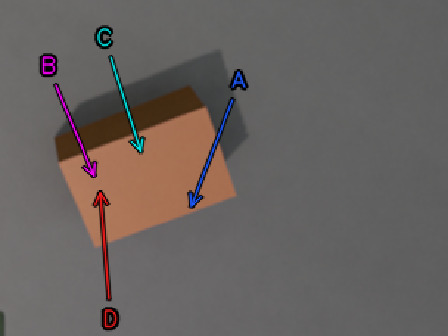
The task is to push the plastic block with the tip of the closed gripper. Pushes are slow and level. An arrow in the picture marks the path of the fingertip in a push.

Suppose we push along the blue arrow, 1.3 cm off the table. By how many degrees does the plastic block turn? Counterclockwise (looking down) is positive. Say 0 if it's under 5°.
-29

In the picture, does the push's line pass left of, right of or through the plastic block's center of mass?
Right of it

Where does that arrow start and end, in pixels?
From (232, 99) to (191, 205)
